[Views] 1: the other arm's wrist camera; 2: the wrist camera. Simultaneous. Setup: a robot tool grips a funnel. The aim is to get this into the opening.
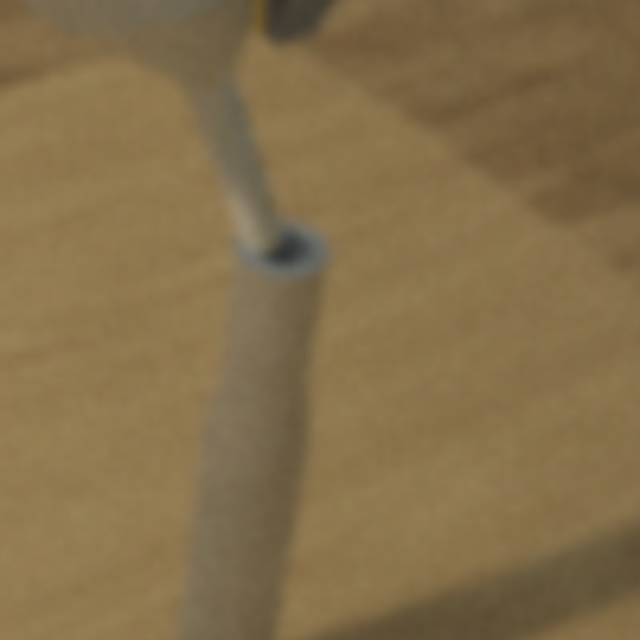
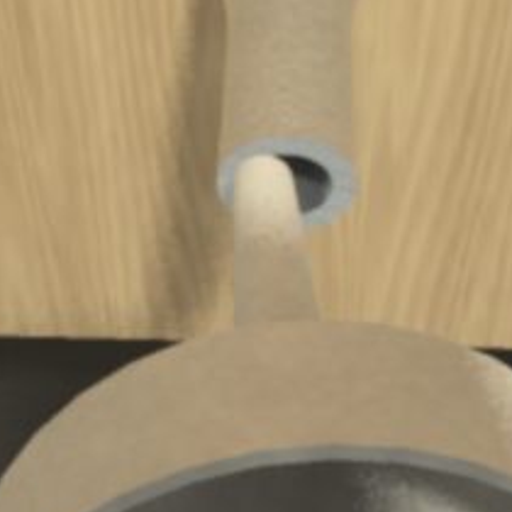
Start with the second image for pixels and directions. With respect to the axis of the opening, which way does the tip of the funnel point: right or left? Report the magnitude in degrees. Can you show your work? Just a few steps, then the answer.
Tip at (262, 182)
30 mm back along its center line: (281, 364)
If it were straight, that would be at (251, 470)
The difference has a component of 26.5 px right
At about 13.32 px/mm, that's 26.5 / 13.32 = 2.0 mm
Its tail end leans asin(2.0 / 30) = 4° that way, so its tip points left
Answer: 4° left
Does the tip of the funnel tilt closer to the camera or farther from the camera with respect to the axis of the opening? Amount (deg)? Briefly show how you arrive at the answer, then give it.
If it were straight, the funnel would be seen about 48° from end-on
It's seen about 26° from end-on
Its tail end leans 48 - 26 = 22° closer to the camera, so its tip points farther from the camera
Answer: 22° farther
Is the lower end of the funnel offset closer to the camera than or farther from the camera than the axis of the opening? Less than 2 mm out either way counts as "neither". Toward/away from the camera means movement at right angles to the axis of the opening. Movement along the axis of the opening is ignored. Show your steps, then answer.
The second image: tip at (262, 182), opening at (287, 185)
The first image: tip at (263, 238), opening at (281, 246)
Let g be the gap along the axis, d the offset away from the second image's camera, and s the offset to the right in the second image
s ≈ -2.4 mm
In the second image it looks -0.2 mm out along the axis: 0.74 g + 0.67 d + 0.01 s = -0.2
In the first image it looks -2.7 mm across the axis (right is positive): 0.75 d - 0.66 s = -2.7
Solving: g = 4.9 mm, d = -5.7 mm
Answer: Closer
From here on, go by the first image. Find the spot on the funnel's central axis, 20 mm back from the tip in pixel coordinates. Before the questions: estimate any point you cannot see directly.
(228, 135)
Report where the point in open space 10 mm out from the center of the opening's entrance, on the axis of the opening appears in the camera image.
(289, 190)
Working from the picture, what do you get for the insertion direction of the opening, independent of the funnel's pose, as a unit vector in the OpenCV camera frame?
[-0.04, 0.84, 0.54]
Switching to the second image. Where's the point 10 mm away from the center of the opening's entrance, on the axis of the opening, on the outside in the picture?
(285, 264)
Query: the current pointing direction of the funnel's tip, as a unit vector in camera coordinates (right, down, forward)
[-0.05, -0.36, 0.93]
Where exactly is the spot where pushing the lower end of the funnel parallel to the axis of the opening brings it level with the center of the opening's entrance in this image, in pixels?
(264, 145)
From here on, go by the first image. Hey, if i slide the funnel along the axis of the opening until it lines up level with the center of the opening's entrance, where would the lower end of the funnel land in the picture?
(260, 265)
